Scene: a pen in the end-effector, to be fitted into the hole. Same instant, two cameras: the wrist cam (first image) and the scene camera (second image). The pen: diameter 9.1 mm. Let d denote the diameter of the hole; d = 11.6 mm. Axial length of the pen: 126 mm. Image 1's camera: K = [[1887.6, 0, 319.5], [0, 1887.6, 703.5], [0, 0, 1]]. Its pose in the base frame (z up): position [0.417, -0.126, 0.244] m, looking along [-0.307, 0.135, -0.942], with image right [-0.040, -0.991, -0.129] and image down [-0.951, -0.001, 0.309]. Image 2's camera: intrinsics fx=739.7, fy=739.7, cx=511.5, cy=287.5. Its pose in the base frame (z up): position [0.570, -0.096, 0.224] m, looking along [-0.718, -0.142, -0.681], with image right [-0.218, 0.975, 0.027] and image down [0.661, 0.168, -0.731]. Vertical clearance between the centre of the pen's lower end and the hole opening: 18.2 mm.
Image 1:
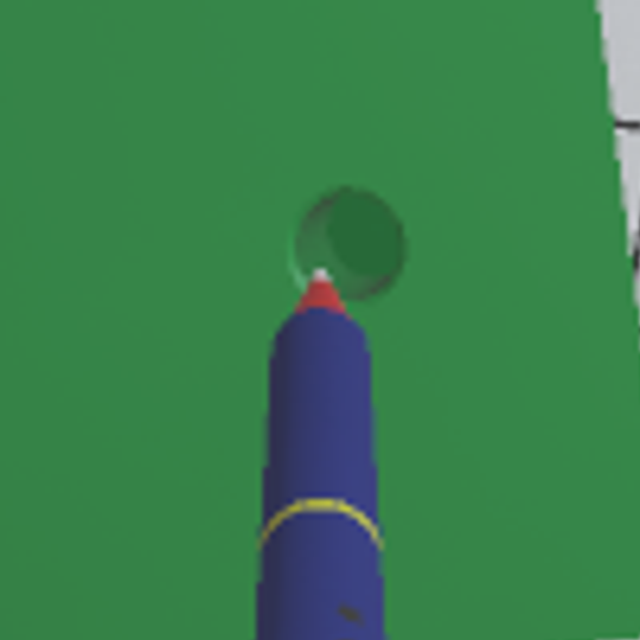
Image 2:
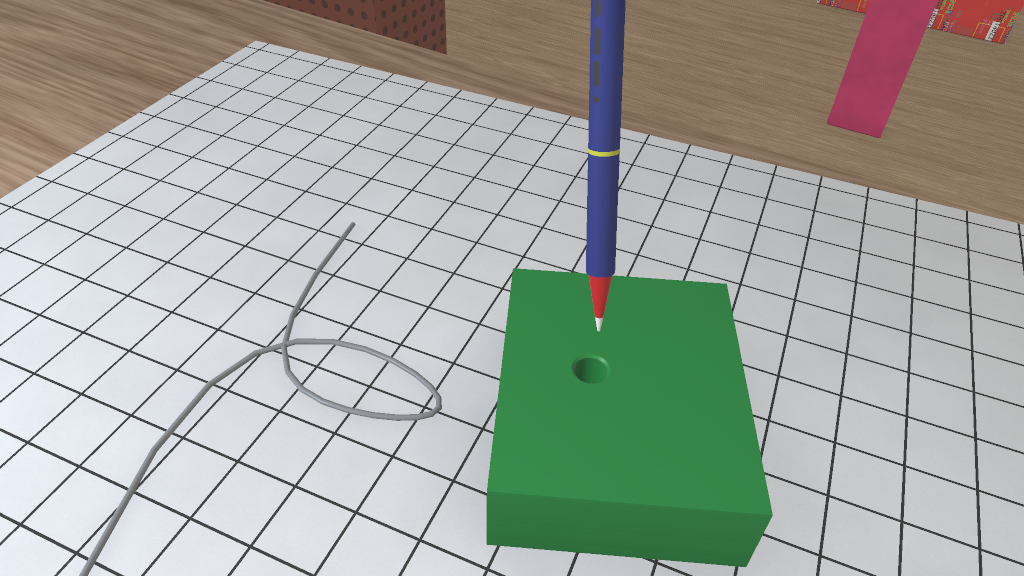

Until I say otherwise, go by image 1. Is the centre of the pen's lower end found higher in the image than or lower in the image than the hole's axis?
lower

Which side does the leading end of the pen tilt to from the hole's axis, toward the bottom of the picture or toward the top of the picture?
up

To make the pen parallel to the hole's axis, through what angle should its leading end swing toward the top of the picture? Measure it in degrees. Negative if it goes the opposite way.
-15

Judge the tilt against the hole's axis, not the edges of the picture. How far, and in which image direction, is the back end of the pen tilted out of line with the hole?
7° to the right

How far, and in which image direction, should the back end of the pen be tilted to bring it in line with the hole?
7° to the left
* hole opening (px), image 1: x=346, y=249
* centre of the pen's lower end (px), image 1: x=320, y=272
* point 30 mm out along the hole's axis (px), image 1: x=309, y=275
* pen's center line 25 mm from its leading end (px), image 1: x=320, y=370
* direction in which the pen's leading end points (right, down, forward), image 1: [0.00, -0.55, 0.84]
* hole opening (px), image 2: x=591, y=368
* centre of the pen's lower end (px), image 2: x=598, y=330
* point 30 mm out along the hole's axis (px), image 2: x=600, y=306
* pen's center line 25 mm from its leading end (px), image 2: x=600, y=260
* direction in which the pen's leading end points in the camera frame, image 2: [0.03, 0.89, 0.45]
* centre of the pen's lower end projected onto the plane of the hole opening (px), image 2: x=593, y=367
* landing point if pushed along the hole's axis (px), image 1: x=341, y=256

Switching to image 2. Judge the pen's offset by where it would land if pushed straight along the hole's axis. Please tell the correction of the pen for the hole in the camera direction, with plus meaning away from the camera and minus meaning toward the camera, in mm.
-0.8 mm

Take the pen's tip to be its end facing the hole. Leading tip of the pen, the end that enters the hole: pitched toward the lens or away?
Toward the lens
